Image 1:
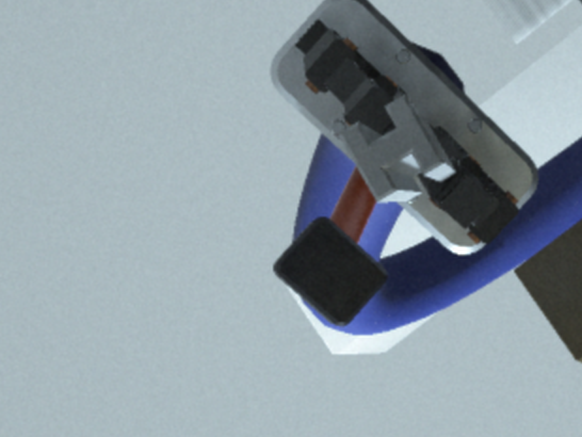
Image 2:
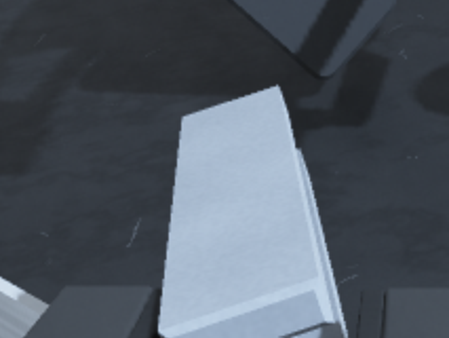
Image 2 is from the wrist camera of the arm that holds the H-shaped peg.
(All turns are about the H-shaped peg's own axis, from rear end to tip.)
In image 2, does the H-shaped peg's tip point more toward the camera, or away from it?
away
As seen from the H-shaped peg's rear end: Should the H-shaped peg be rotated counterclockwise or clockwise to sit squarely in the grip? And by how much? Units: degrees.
clockwise, 17 degrees
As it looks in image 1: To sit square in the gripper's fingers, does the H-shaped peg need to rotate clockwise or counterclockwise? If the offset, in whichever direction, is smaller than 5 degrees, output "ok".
counterclockwise
